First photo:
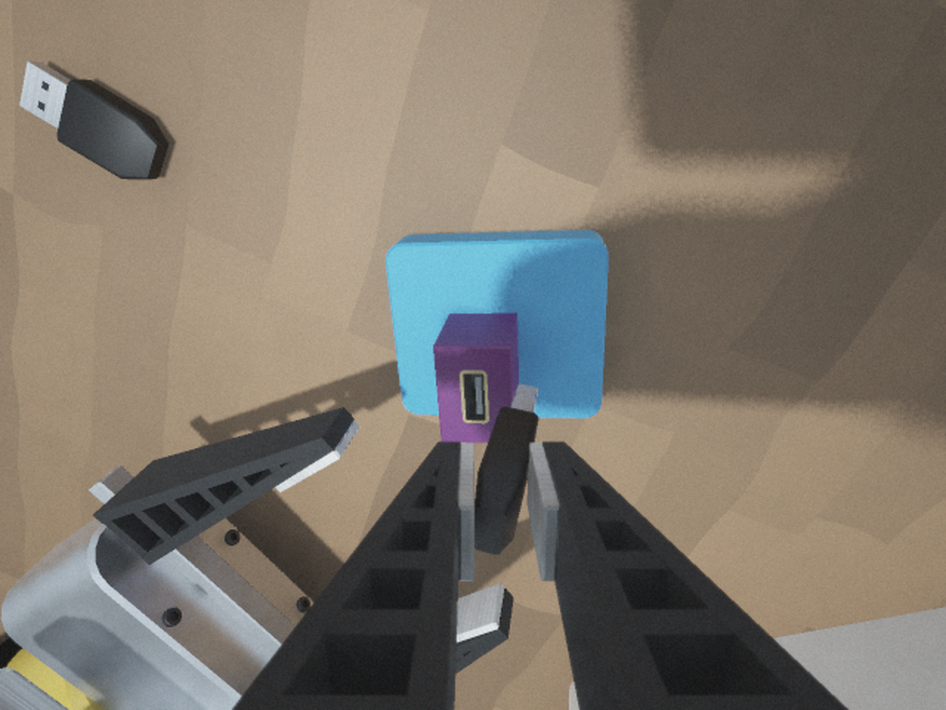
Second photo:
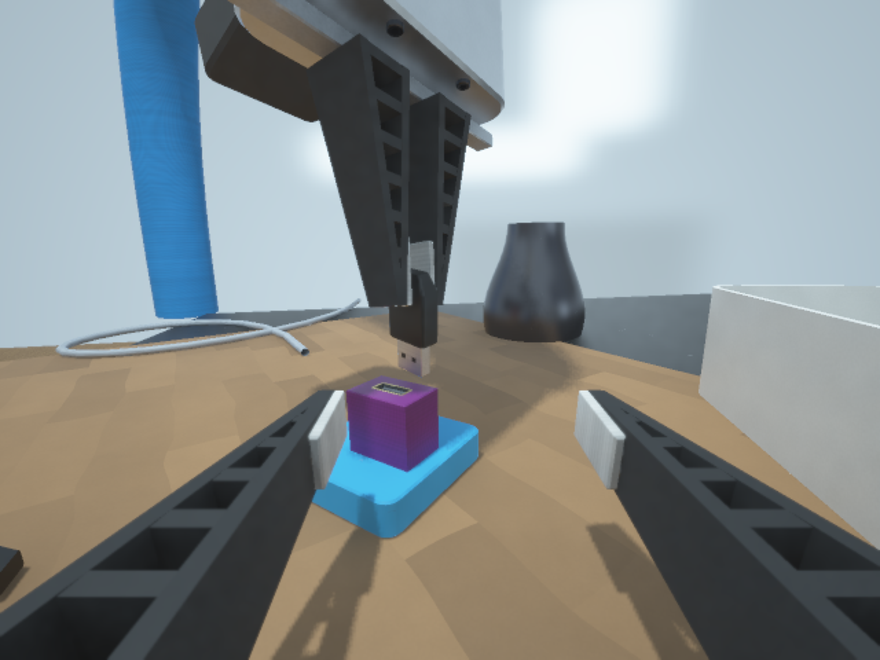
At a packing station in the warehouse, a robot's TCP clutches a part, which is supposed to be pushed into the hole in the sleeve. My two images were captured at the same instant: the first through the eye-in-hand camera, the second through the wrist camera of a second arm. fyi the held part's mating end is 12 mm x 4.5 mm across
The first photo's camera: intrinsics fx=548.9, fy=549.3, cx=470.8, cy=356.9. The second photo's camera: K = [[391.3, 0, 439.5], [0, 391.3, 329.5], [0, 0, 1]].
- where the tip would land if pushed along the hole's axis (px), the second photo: (413, 378)
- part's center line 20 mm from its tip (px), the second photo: (412, 317)
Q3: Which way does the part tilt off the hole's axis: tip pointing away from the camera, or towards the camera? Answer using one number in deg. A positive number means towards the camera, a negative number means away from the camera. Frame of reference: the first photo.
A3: 8
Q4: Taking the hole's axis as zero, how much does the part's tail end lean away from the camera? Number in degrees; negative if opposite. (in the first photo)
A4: 8
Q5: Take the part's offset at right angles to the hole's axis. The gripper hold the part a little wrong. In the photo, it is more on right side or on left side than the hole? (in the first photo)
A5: Right side
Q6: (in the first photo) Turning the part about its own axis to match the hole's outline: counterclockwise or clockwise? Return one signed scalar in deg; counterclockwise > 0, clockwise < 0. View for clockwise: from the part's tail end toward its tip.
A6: 9
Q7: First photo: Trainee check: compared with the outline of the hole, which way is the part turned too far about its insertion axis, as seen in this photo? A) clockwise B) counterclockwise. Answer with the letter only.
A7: A
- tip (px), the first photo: (524, 406)
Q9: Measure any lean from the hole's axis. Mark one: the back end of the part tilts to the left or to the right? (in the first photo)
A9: left
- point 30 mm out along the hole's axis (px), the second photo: (387, 300)
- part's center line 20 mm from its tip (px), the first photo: (507, 467)
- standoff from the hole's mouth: 3.4 mm
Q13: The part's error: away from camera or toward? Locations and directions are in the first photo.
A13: Toward the camera.
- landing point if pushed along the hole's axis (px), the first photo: (525, 399)
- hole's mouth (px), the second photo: (391, 388)
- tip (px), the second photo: (413, 370)
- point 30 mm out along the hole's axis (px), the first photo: (453, 475)
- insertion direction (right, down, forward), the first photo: [0.13, -0.41, 0.90]
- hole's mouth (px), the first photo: (474, 397)
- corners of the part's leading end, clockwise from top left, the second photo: (397, 366), (406, 362), (430, 373), (421, 377)
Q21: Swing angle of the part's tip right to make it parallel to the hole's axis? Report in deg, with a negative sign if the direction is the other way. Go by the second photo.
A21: 1
